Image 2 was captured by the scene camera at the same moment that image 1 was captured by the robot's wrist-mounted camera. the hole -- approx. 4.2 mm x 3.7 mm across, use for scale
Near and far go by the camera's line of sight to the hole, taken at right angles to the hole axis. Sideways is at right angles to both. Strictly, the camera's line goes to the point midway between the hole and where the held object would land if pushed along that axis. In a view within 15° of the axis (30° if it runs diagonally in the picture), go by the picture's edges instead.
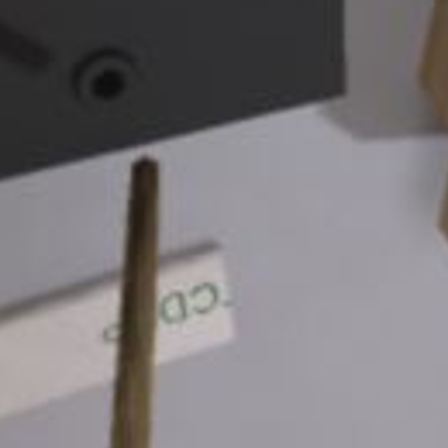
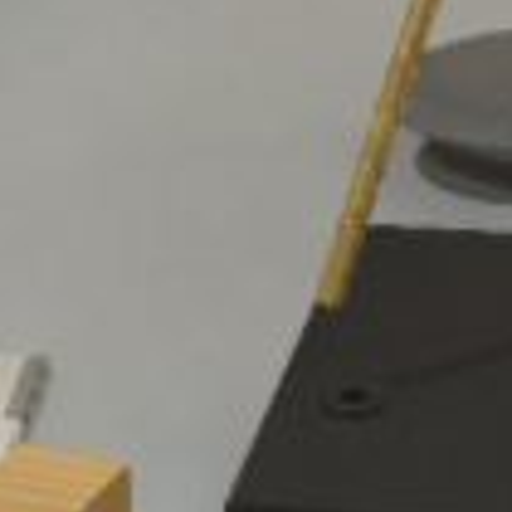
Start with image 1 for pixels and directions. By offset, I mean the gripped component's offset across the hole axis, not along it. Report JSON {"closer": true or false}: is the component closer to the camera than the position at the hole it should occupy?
{"closer": false}
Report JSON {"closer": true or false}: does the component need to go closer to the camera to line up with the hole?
{"closer": true}
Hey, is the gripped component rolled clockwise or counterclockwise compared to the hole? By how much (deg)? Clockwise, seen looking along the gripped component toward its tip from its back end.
Hard to tell from this view: probably between 11 deg clockwise and 21 deg counterclockwise. I'd look again from closer, or from another side.
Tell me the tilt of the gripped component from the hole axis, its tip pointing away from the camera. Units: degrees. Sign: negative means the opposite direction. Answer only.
22
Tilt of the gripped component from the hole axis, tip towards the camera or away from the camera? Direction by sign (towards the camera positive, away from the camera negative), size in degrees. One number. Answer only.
-22
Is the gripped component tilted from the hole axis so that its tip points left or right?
right
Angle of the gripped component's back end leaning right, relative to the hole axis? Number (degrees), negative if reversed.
-11
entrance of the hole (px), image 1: (108, 84)
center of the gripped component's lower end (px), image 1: (146, 169)
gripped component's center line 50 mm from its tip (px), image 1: (133, 382)
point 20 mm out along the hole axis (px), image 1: (168, 191)
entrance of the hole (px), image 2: (352, 396)
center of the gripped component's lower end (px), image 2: (326, 303)
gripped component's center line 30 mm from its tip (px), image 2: (404, 65)
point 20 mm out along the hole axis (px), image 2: (349, 242)
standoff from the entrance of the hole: 12 mm
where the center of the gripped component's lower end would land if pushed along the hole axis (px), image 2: (328, 395)
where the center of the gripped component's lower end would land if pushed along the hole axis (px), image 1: (111, 106)
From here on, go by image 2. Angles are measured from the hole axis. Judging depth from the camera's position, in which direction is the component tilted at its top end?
Away from the camera's position
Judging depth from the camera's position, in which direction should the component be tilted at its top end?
Toward the camera's position
